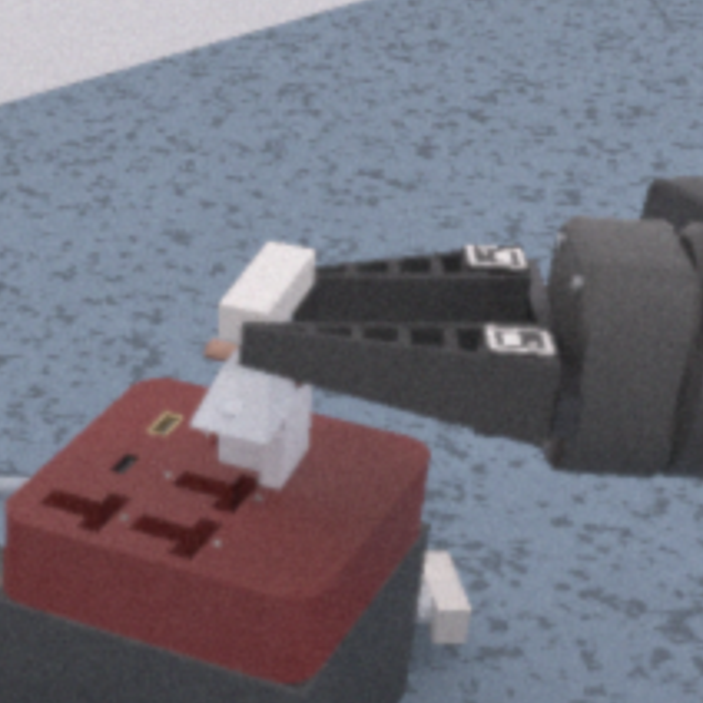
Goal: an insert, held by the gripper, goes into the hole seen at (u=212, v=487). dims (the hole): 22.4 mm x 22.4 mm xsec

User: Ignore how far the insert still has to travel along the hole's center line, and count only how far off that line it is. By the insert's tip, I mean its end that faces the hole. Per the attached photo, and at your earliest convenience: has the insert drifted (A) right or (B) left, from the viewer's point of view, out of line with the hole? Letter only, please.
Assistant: A
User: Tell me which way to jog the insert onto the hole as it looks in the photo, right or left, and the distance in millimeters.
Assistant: Left, 12.6 millimeters
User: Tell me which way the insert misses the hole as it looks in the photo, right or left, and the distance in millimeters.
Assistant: Right, 12.6 millimeters
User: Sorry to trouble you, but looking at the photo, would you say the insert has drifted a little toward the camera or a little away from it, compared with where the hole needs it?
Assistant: away
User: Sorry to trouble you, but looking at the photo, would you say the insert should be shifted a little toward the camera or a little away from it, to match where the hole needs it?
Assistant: toward
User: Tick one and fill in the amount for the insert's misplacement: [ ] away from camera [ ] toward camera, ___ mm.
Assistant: Away from camera, 4.4 mm
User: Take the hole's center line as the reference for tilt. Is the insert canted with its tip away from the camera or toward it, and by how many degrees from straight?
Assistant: Tip away from the camera, 6°
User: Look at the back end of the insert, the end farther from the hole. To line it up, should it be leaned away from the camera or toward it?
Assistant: Away
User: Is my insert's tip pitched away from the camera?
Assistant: Yes.
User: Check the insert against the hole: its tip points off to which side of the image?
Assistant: Right
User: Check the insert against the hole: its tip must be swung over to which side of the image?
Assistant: Left
